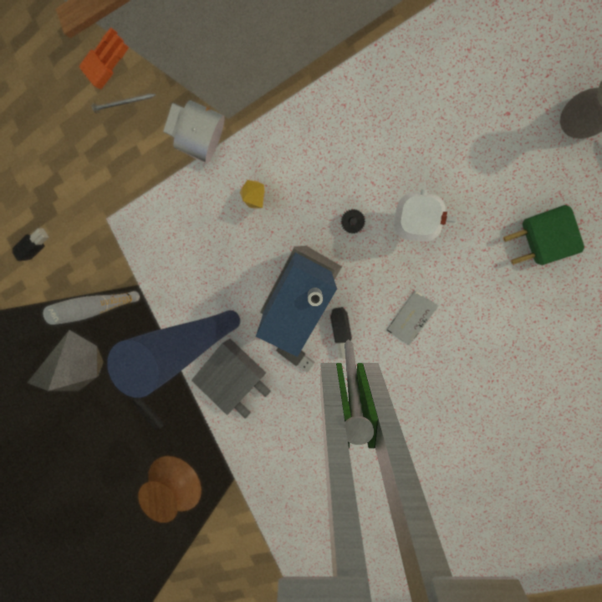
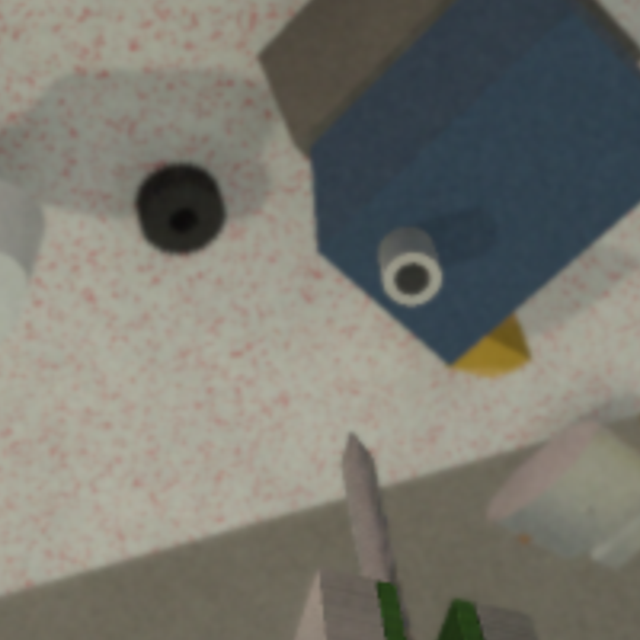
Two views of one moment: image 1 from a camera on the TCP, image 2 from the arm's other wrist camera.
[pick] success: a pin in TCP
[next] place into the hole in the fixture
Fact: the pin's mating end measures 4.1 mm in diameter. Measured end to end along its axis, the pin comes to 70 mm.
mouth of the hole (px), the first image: (315, 299)
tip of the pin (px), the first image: (348, 340)
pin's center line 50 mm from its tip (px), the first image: (354, 395)
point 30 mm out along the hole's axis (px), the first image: (317, 315)
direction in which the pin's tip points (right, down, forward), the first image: [0.08, -0.26, 0.96]
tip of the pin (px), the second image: (351, 433)
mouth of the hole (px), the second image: (412, 279)
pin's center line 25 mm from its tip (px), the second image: (379, 569)
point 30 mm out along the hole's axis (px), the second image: (431, 371)
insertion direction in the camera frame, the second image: [0.02, -0.48, 0.88]
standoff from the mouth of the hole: 56.3 mm
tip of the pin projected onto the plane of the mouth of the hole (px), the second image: (333, 243)
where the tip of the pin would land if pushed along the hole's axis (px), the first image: (337, 303)

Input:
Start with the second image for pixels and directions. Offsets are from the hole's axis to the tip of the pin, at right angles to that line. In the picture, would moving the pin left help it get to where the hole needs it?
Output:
No

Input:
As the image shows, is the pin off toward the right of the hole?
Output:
No

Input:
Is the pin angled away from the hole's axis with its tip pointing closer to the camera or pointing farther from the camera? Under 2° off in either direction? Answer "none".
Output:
closer

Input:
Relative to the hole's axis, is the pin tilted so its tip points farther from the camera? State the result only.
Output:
no

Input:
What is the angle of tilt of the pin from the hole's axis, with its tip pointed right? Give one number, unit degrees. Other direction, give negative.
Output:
-3

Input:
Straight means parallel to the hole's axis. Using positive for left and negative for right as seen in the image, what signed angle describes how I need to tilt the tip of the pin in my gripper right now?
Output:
-3°

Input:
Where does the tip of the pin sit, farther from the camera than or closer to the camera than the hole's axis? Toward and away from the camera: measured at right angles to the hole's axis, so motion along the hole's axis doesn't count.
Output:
closer
